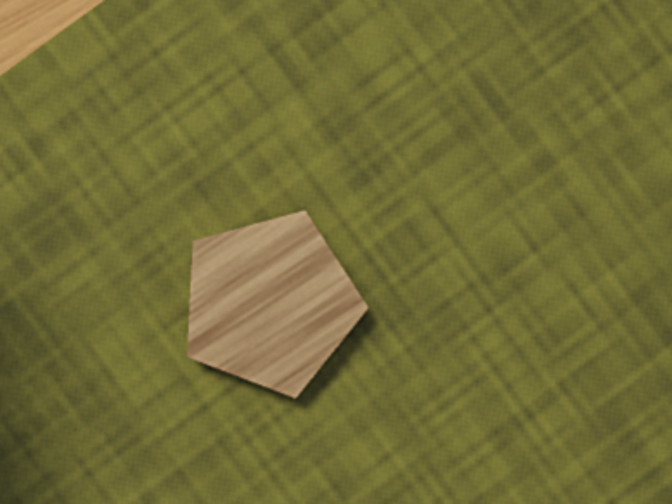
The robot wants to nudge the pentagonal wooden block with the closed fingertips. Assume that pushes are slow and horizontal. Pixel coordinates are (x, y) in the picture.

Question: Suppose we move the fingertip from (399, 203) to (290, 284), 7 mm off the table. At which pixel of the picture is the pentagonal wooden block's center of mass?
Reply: (269, 302)

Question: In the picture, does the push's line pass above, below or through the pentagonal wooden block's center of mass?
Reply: Through it

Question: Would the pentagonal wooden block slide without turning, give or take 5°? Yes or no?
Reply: Yes
